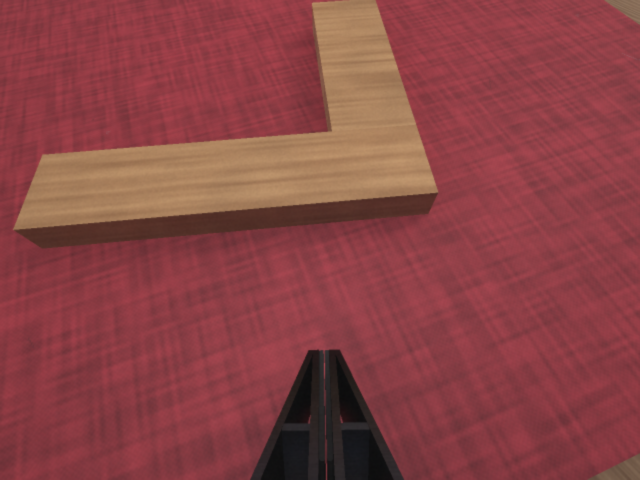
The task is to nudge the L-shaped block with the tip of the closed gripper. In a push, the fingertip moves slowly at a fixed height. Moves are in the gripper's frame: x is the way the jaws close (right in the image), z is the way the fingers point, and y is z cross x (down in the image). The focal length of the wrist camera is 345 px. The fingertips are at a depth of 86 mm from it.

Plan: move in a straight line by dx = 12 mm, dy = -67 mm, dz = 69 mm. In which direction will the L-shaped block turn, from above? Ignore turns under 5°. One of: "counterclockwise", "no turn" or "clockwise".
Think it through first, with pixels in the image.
The push goes from (324, 372) to (351, 106).
In the image, it goes mostly up.
The center of mass is at (289, 132).
The push's line passes right of the center of mass.
Pushing up, right of the center of mass, turns it counterclockwise.
Answer: counterclockwise
